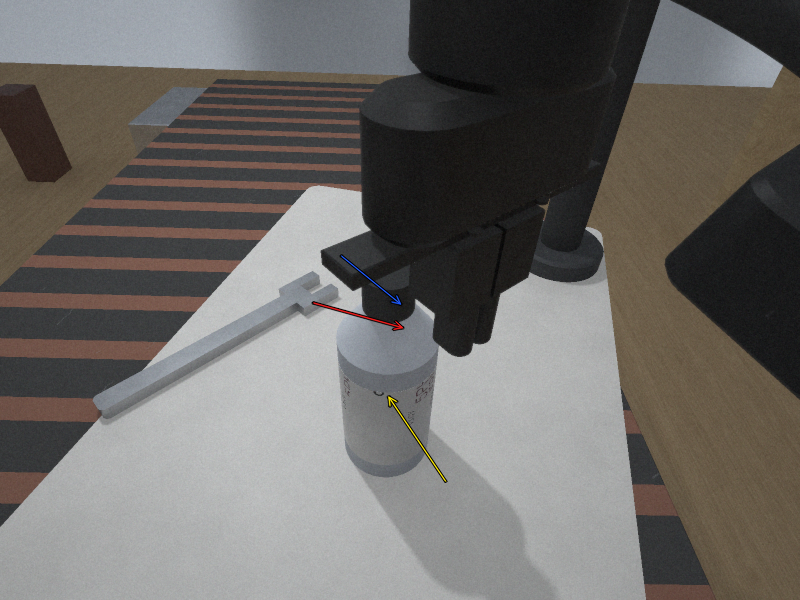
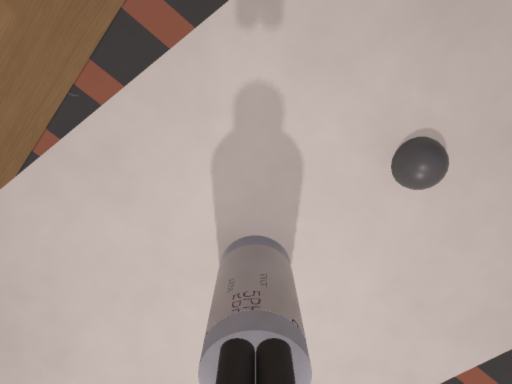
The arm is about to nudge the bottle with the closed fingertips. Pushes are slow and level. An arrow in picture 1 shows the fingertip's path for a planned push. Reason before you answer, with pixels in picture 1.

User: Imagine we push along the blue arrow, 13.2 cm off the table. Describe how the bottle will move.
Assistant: Center of mass: [387, 382]
Path: [341, 255] to [400, 303]
The push is 13.2 cm up, and the edge of the base is 2.9 cm past the center of mass.
Tipping takes table friction over about 0.2, and most tables have more.
Answer: It starts to tip over.
